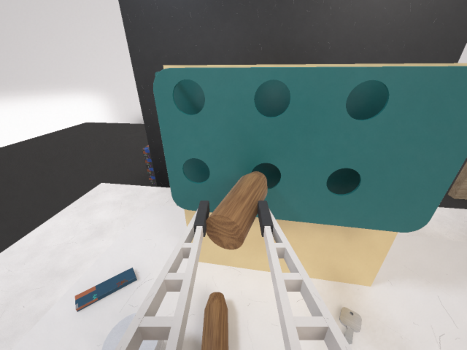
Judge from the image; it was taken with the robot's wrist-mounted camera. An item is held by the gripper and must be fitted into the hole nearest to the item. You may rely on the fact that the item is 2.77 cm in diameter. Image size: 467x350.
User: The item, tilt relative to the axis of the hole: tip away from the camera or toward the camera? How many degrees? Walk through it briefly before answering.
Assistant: Tip at (257, 180)
50 mm back along its center line: (238, 210)
If it were straight, that would be at (253, 213)
The difference has a component of 0.1 px toward the camera
At about 1.08 px/mm, that's 0.1 / 1.08 = 0.1 mm
Its tail end leans asin(0.1 / 50) = 0° that way
So: 0 deg
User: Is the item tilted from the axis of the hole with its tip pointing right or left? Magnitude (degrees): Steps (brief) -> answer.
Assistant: Tip at (257, 180)
50 mm back along its center line: (238, 210)
If it were straight, that would be at (253, 213)
The difference has a component of 15.2 px left
At about 1.36 px/mm, that's 15.2 / 1.36 = 11.2 mm
Its tail end leans asin(11.2 / 50) = 13° that way, so its tip points right
So: right, 13 deg
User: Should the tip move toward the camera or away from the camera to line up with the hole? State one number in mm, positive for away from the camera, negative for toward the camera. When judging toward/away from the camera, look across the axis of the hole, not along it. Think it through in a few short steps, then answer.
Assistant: Tip at (257, 180), hole at (265, 176)
Gap along the axis ≈ 3.8 mm
Pushed straight in, it lands at (257, 178)
Its miss has a component of 2.4 px away from the camera
Scale that way ≈ 0.92 px/mm
Offset = 2.4 / 0.92 = 2.6 mm
So: -2.6
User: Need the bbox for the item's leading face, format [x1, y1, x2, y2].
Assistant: [248, 171, 266, 188]
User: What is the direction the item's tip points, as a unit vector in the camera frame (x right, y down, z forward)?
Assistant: [0.38, -0.42, 0.82]
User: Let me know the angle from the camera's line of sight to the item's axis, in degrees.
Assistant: 32 deg
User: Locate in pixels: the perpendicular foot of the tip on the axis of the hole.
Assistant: (265, 178)
